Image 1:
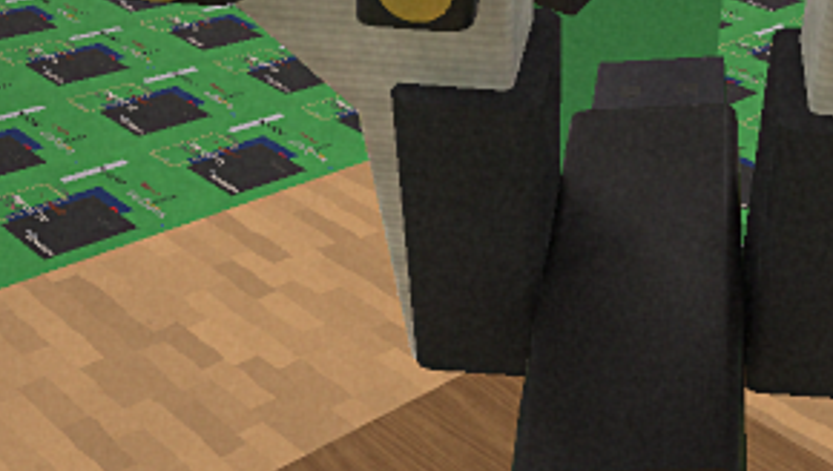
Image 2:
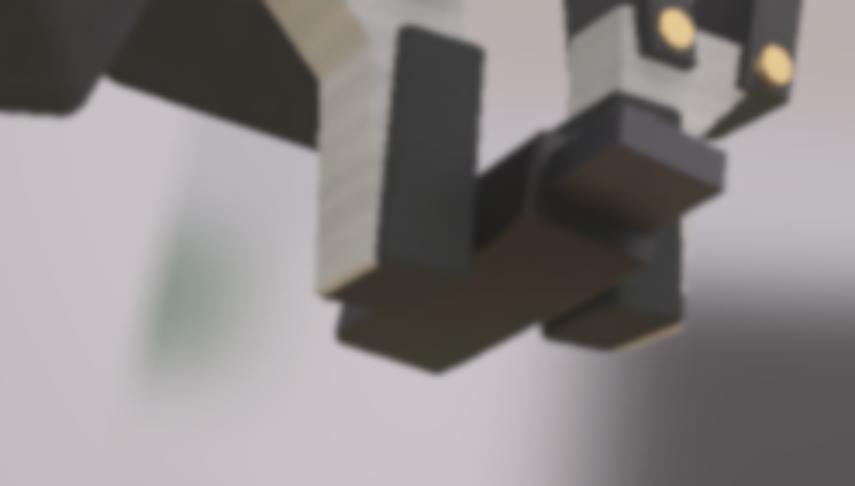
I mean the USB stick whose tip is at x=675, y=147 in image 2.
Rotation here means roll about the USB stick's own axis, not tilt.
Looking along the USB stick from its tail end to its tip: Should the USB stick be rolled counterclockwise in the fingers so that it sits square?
no
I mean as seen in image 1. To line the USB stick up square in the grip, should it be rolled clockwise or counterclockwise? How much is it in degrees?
clockwise, 9°
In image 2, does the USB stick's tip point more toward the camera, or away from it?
toward
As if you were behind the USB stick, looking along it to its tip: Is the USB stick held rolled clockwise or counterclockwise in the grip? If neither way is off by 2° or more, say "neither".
counterclockwise
